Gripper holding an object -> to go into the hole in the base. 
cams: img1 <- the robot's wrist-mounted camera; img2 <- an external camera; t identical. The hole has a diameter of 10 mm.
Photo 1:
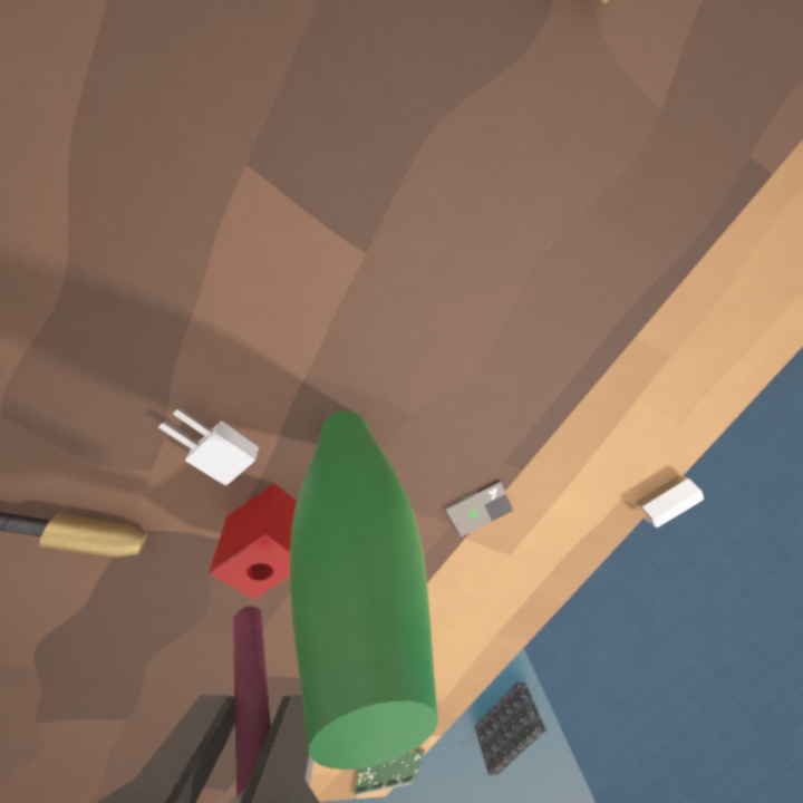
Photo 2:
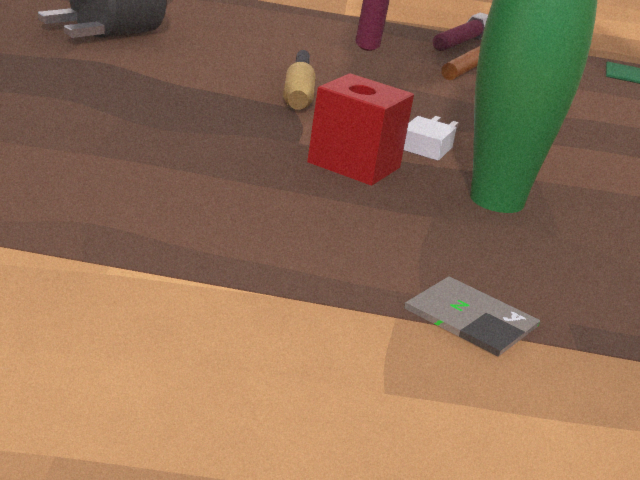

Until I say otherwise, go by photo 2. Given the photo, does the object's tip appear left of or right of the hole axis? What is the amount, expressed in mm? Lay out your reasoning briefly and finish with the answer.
Tip at (367, 46), hole at (362, 89)
Gap along the axis ≈ 15.6 mm
Pushed straight in, it lands at (360, 87)
Its miss has a component of 2.3 px left
Scale that way ≈ 2.73 px/mm
Offset = 2.3 / 2.73 = 0.8 mm
So: left, 0.8 mm
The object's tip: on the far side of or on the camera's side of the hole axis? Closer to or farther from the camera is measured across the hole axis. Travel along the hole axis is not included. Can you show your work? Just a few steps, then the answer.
Photo 2: tip at (367, 46), hole at (362, 89)
Photo 1: tip at (247, 611), hole at (259, 572)
Let g be the gap along the axis, d the offset away from photo 2's camera, and s the offset to the right in photo 2
s ≈ -0.9 mm
In photo 2 it looks 15.3 mm out along the axis: 0.95 g + 0.32 d = 15.3
In photo 1 it looks -1.9 mm across the axis (right is positive): -0.97 d + 0.25 s = -1.9
Solving: g = 15.5 mm, d = 1.7 mm
So: far side
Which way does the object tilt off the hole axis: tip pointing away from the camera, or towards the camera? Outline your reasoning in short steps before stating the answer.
Tip at (367, 46)
10 mm back along its center line: (372, 21)
If it were straight, that would be at (371, 19)
The difference has a component of 1.6 px towards the camera
At about 0.74 px/mm, that's 1.6 / 0.74 = 2.2 mm
Its tail end leans asin(2.2 / 10) = 13° that way, so its tip points away from the camera
So: away
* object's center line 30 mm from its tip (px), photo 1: (252, 710)
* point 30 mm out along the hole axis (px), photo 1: (245, 654)
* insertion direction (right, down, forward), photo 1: [-0.19, -0.44, 0.88]
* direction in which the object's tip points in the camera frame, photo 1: [-0.39, -0.49, 0.78]
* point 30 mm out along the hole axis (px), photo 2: (375, 8)
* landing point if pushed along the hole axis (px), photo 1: (254, 573)
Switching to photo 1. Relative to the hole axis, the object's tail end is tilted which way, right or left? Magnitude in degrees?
right, 13°
